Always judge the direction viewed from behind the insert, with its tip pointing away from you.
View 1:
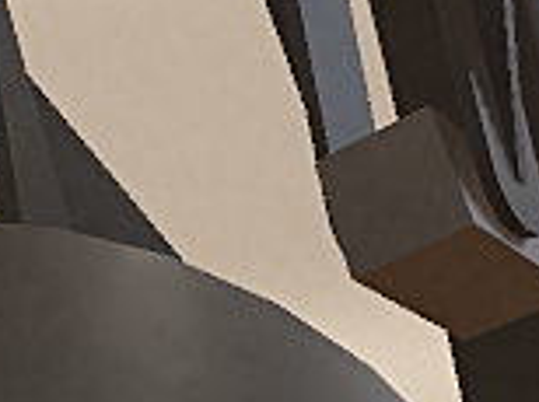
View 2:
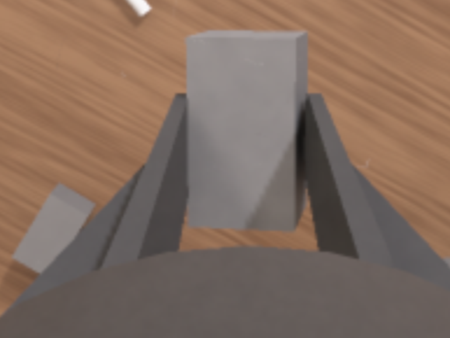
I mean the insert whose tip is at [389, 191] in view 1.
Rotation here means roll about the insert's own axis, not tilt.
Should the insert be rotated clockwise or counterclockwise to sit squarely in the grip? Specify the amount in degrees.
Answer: Counterclockwise, 10 degrees
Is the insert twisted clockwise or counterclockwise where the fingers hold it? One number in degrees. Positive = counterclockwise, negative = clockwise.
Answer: -10
